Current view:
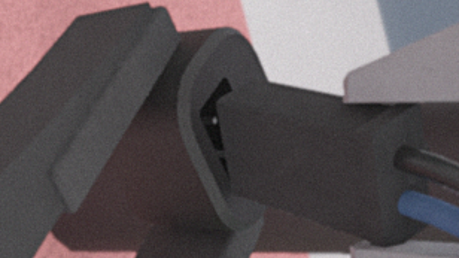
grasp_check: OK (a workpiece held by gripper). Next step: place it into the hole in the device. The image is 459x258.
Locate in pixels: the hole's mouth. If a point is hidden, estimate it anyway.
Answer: (232, 137)
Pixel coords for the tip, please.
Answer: (244, 136)
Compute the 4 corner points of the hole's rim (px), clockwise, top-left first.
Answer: (225, 74), (263, 159), (238, 200), (197, 113)
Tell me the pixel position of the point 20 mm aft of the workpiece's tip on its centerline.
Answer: (372, 171)
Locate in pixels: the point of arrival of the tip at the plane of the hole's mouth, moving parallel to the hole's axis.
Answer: (232, 136)
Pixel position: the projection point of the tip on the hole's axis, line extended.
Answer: (244, 137)
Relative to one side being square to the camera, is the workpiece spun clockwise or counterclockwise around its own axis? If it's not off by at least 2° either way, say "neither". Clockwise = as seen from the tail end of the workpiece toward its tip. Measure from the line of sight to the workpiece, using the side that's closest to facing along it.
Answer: Counterclockwise
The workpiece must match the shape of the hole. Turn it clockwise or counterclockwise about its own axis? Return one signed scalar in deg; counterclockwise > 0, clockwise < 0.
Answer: 12
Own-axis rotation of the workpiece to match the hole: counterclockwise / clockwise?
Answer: Counterclockwise
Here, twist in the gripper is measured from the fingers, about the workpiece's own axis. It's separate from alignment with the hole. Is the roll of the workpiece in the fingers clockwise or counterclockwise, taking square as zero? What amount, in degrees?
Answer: Counterclockwise, 21°
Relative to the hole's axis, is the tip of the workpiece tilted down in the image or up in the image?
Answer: Up
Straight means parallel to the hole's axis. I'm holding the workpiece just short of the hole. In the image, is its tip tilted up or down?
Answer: Up
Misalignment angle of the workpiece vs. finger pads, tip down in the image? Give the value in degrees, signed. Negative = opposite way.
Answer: -11
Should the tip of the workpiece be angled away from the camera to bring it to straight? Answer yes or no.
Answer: no
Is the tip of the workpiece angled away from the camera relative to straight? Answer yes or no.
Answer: yes
